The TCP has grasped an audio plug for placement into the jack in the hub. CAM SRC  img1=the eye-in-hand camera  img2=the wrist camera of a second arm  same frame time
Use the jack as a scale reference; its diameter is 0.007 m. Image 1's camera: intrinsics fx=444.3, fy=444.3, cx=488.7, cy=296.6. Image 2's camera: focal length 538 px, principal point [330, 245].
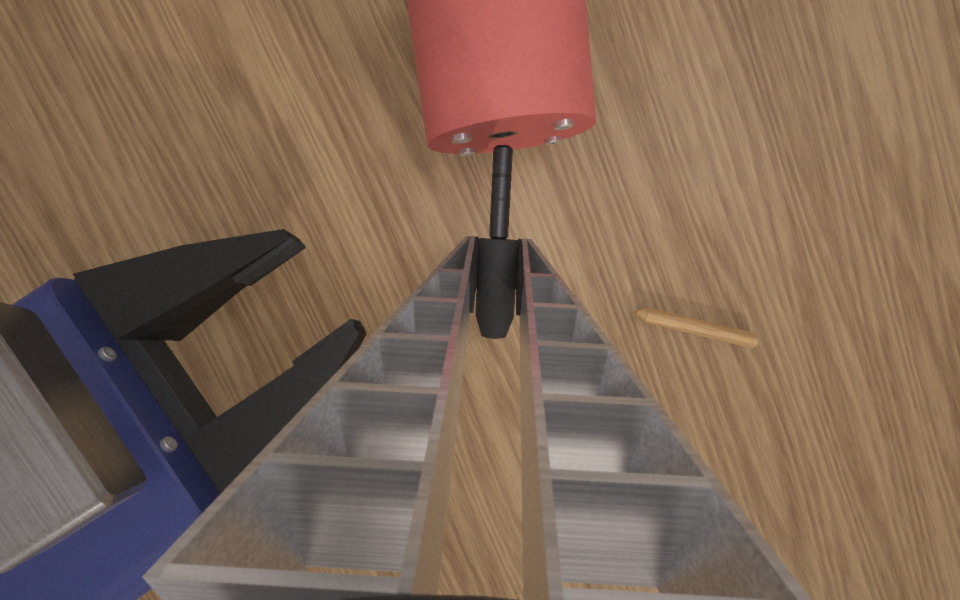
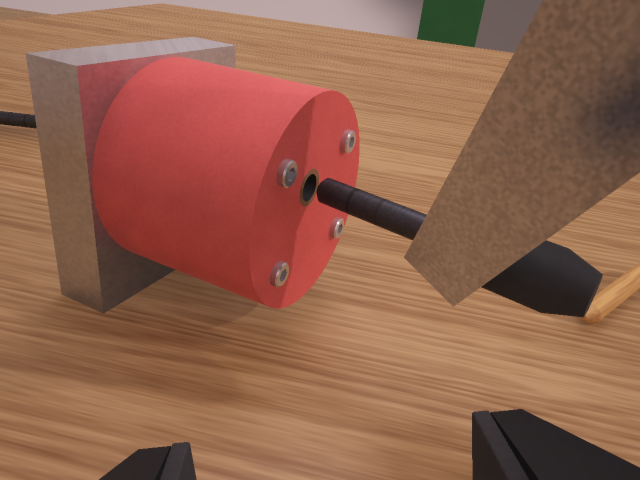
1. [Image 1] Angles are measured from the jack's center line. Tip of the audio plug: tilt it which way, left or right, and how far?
10° to the left
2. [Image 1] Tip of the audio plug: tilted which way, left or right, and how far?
10° to the right
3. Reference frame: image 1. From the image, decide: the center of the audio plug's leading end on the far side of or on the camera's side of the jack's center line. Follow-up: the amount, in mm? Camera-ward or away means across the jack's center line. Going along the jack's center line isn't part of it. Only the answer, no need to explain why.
Camera's side, 0.8 mm
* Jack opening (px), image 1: [503, 134]
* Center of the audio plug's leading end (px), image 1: [503, 146]
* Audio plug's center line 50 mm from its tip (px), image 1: [495, 298]
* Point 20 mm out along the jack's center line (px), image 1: [510, 197]
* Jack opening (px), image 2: [309, 187]
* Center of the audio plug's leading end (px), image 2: [322, 189]
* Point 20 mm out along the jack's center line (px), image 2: [385, 210]
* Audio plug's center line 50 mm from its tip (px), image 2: [523, 268]
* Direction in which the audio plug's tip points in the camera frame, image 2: [-0.80, -0.36, 0.48]
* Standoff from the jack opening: 3.6 mm
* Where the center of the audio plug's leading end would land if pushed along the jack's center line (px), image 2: [309, 185]
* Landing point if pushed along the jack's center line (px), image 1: [501, 134]
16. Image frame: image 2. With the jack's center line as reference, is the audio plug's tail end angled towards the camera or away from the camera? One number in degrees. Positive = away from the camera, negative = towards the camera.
-9
